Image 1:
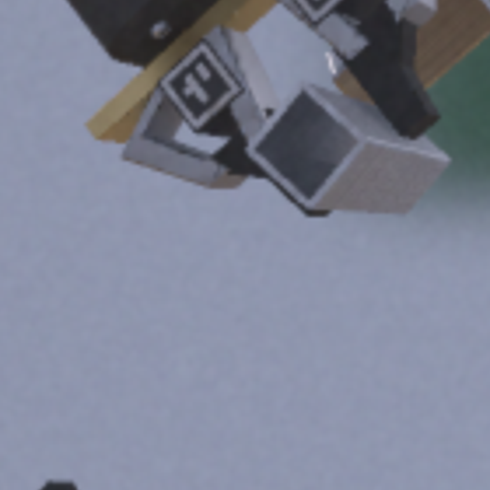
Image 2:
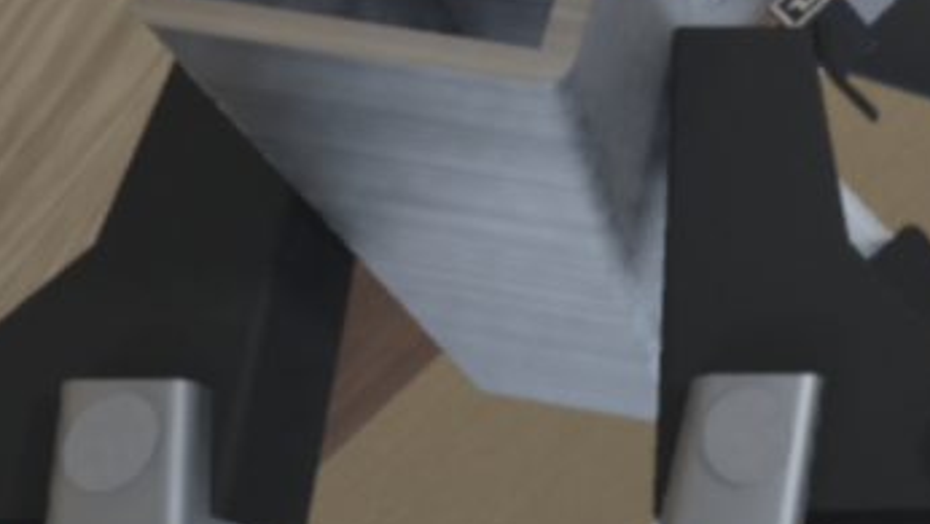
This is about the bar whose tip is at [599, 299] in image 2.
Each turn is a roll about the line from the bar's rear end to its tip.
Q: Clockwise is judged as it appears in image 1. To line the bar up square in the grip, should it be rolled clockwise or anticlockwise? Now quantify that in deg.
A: Clockwise, 10°
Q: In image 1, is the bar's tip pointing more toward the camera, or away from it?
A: Toward
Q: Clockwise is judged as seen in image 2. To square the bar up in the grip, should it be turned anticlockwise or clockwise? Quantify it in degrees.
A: Anticlockwise, 10°
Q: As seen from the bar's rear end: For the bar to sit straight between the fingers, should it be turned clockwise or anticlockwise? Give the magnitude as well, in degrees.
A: Anticlockwise, 10°
